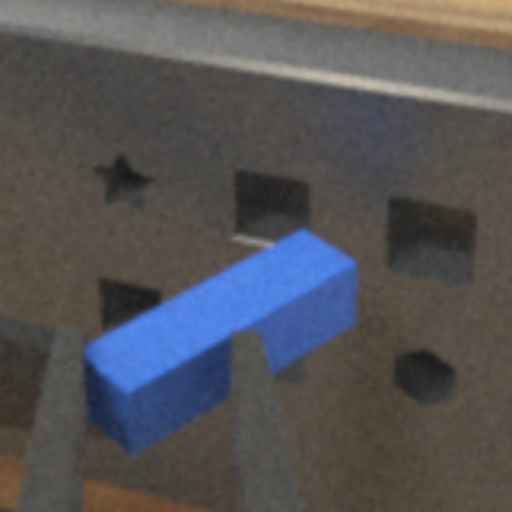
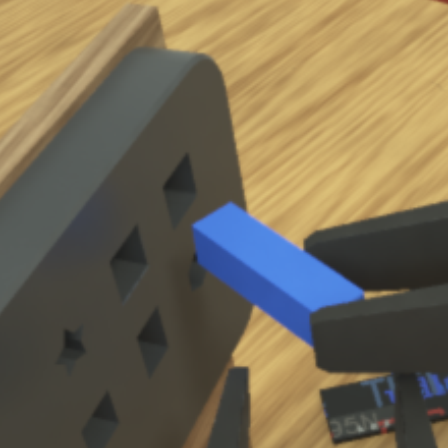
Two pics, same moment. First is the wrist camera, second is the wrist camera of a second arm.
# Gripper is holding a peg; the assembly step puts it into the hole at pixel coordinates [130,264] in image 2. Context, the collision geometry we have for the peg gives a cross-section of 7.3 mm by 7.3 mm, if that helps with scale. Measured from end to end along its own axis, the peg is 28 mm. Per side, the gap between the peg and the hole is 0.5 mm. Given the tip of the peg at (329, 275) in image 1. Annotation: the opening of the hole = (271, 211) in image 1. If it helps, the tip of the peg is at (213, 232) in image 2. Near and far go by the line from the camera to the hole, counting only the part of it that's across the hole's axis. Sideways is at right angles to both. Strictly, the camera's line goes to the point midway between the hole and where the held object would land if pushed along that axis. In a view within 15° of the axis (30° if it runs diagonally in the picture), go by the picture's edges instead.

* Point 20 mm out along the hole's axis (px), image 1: (197, 319)
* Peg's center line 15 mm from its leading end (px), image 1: (213, 341)
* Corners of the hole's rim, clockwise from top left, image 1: (232, 169), (309, 183), (309, 252), (234, 237)
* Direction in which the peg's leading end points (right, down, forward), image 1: [0.77, -0.35, 0.54]
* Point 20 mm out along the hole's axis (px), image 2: (258, 288)
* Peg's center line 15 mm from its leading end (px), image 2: (281, 279)
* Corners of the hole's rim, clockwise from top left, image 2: (137, 224), (149, 265), (123, 304), (110, 262)
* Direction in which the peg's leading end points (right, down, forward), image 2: [-0.69, -0.44, 0.57]
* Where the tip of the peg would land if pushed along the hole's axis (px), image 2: (159, 222)
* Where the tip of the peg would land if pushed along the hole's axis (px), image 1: (357, 227)
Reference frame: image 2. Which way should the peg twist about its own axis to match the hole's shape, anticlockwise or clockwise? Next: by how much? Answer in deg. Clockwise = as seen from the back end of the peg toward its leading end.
2° anticlockwise
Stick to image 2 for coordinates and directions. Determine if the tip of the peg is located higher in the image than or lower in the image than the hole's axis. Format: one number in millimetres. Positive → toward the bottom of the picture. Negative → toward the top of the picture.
-7
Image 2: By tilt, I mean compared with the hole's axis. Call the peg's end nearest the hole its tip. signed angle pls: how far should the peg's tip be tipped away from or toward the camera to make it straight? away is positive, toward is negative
-19°
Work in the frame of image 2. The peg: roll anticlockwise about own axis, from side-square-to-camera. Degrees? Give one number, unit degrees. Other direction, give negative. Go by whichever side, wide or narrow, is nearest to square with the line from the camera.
-34
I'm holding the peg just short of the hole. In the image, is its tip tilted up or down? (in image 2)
Up
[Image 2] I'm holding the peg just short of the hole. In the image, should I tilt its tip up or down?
Down
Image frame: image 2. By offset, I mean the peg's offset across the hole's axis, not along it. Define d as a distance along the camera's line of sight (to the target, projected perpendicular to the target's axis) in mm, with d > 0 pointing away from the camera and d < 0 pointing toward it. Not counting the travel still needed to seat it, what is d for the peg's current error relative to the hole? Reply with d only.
6
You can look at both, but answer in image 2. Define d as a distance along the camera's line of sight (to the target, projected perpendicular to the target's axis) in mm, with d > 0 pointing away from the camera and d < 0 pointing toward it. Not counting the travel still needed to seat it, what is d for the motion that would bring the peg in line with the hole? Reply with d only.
-6
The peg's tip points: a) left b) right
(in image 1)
b
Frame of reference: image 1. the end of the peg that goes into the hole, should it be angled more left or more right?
left
